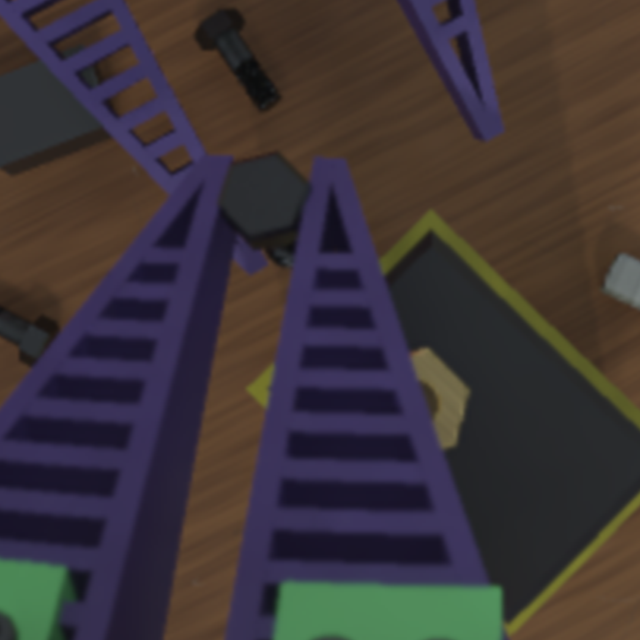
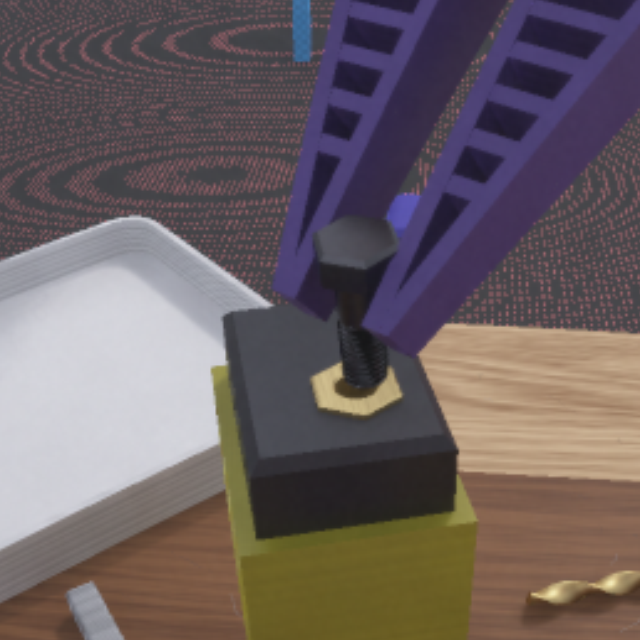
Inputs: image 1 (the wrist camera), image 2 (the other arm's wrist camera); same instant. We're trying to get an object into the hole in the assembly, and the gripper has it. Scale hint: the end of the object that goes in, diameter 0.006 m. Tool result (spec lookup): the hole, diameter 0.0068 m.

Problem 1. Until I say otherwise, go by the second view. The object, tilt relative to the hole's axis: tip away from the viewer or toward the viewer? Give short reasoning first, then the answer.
If it were straight, the object would be seen about 55° from end-on
It's seen about 46° from end-on
Its back end leans 55 - 46 = 9° toward the viewer, so its tip points away from the viewer
Final answer: away
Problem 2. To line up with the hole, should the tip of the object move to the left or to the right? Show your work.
Tip at [365, 374], hole at [356, 384]
Gap along the axis ≈ 19.1 mm
Pushed straight in, it lands at [366, 486]
Its miss has a component of 9.1 px to the right
Scale that way ≈ 6.8 px/mm
Offset = 9.1 / 6.8 = 1.3 mm
Final answer: left
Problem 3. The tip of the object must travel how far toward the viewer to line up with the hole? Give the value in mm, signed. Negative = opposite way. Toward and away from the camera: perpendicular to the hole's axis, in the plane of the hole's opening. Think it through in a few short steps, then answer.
Tip at [365, 374], hole at [356, 384]
Gap along the axis ≈ 19.1 mm
Pushed straight in, it lands at [366, 486]
Its miss has a component of 102.0 px toward the viewer
Scale that way ≈ 4.21 px/mm
Offset = 102.0 / 4.21 = 24.2 mm
Final answer: -24.2
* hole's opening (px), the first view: [412, 404]
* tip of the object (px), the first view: [288, 244]
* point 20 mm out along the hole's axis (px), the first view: [410, 405]
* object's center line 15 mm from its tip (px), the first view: [270, 211]
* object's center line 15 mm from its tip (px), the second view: [359, 282]
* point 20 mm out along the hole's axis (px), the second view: [354, 273]
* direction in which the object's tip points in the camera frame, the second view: [0.01, 0.64, 0.77]
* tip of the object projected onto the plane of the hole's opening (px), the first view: [301, 259]
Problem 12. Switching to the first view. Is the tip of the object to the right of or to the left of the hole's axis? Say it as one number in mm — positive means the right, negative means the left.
-14.9
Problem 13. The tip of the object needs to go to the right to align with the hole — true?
yes
